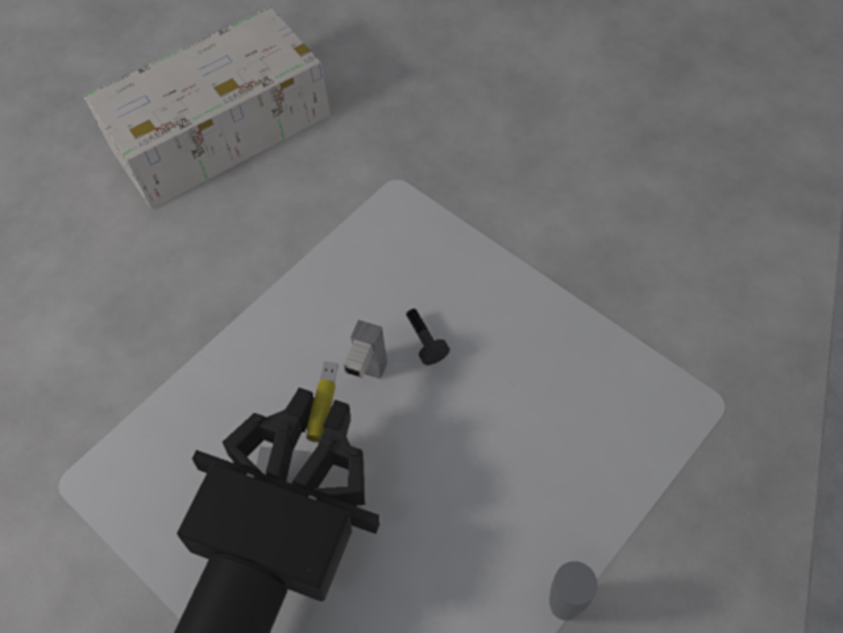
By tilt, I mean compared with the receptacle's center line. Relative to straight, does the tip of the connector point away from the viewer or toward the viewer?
away
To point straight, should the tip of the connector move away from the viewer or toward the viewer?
toward
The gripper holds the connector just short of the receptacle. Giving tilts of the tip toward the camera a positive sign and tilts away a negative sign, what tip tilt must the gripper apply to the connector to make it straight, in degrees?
+5°
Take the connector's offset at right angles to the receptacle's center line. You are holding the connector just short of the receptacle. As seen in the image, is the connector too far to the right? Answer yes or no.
No
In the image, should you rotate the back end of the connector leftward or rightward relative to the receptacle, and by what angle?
Leftward, 10°
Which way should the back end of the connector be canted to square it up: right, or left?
It should be canted left.
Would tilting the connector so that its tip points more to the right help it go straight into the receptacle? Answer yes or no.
yes
